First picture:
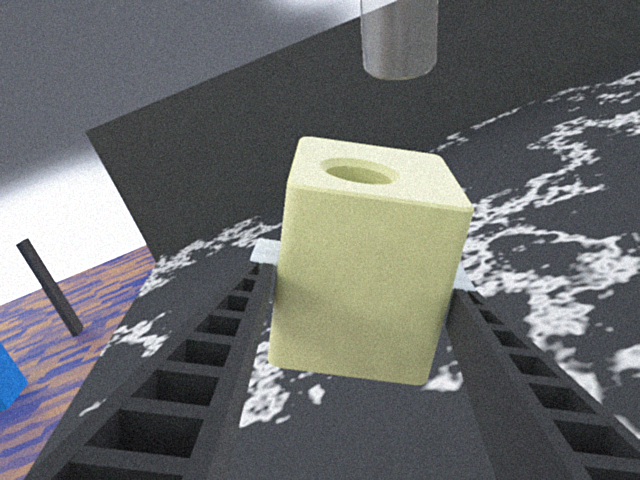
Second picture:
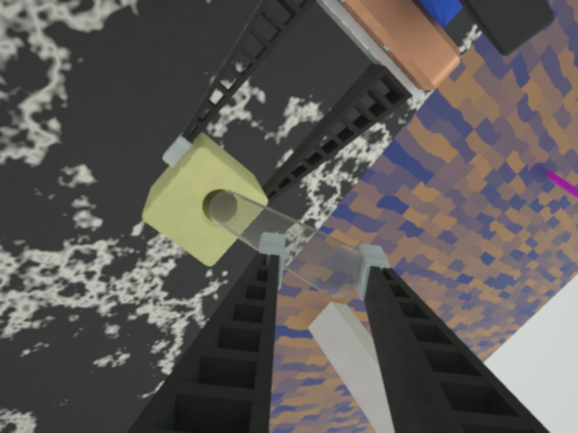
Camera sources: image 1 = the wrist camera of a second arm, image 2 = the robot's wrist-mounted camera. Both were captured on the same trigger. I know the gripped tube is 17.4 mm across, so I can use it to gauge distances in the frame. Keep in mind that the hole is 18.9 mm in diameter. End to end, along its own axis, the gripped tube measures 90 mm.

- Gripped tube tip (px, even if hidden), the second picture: (225,207)
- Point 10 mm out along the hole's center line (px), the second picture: (221,212)
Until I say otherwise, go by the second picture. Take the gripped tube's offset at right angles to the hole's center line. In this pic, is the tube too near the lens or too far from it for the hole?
Too near
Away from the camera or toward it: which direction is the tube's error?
Toward the camera.
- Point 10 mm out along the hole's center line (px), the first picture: (366,134)
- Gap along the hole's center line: 2.91 cm
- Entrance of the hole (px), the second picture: (220,207)
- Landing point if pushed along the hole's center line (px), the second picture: (221,192)
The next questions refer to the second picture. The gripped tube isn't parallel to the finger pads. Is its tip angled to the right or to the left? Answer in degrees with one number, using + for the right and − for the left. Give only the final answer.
-31
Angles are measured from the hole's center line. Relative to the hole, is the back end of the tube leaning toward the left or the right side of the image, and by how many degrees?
Toward the right side, 20 degrees
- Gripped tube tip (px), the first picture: (399,67)
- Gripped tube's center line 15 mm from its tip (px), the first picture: (398,2)
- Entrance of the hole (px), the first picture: (360,170)
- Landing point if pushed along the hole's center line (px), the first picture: (378,180)
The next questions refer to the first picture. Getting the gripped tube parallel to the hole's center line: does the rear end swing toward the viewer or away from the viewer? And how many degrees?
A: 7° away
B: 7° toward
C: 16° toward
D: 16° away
D
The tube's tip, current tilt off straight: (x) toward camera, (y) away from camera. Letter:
y
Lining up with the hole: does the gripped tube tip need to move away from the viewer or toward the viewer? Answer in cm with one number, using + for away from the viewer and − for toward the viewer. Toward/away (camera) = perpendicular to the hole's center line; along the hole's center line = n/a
0.64
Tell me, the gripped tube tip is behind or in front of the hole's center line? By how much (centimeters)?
In front, 0.64 cm
